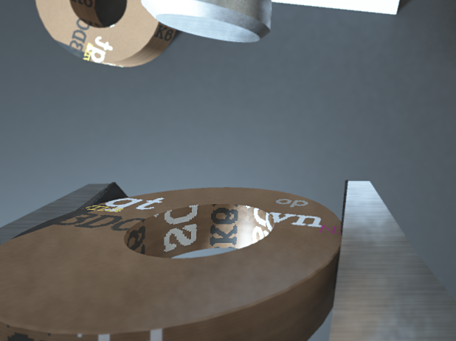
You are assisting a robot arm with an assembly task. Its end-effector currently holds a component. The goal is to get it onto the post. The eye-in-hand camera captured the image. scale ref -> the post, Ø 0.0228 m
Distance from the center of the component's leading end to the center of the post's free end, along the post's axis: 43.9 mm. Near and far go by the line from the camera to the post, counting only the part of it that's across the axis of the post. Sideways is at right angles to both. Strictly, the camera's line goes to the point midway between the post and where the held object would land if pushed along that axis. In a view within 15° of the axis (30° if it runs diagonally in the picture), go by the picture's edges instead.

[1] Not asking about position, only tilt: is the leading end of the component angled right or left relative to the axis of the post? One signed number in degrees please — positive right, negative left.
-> 0
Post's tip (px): (211, 29)
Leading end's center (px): (207, 225)
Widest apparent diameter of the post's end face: 107 px
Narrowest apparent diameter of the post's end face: 19 px
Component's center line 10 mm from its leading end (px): (206, 265)
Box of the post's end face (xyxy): [155, 13, 259, 42]
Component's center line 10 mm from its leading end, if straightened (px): (206, 265)
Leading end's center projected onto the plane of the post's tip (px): (215, 33)
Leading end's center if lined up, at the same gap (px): (204, 229)
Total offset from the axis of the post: 2.6 mm
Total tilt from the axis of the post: 0 degrees
